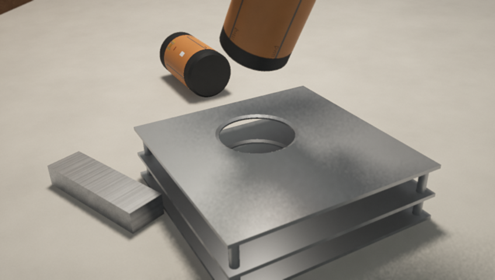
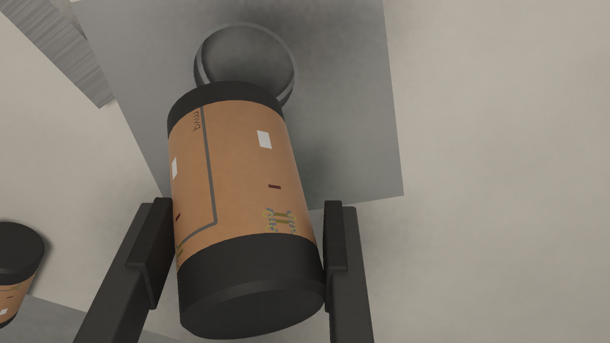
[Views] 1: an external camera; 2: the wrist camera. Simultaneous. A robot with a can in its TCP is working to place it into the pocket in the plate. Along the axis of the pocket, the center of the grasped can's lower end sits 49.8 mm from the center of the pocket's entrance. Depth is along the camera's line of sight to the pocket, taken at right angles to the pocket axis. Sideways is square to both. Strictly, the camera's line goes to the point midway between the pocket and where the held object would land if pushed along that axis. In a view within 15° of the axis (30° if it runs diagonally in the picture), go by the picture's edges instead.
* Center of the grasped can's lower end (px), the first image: [253, 50]
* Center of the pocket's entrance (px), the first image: [256, 132]
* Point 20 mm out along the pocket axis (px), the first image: [256, 102]
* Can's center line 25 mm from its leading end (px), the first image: [268, 12]
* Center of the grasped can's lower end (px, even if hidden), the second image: [225, 118]
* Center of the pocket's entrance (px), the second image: [243, 77]
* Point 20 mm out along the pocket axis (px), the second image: [238, 96]
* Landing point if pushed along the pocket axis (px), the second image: [242, 66]
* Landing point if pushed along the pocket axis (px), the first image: [254, 129]

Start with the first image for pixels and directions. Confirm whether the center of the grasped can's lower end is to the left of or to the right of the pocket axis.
Left

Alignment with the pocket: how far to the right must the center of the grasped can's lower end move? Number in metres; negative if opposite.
0.0016

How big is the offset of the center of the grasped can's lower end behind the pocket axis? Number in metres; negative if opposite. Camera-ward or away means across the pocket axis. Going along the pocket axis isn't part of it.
0.0046

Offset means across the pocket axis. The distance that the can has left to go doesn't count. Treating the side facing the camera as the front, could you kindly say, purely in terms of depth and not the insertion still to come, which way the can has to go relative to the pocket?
Toward the front

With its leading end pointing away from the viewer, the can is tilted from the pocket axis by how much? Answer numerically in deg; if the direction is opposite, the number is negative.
17

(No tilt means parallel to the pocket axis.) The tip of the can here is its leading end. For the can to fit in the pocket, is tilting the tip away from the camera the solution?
No

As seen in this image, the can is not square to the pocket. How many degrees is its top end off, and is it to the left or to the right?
19 degrees, to the right

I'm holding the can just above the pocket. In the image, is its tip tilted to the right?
No

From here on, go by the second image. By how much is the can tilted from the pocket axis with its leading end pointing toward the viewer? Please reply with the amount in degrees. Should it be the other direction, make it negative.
16

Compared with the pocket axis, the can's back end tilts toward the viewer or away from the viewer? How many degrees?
Away, 16°
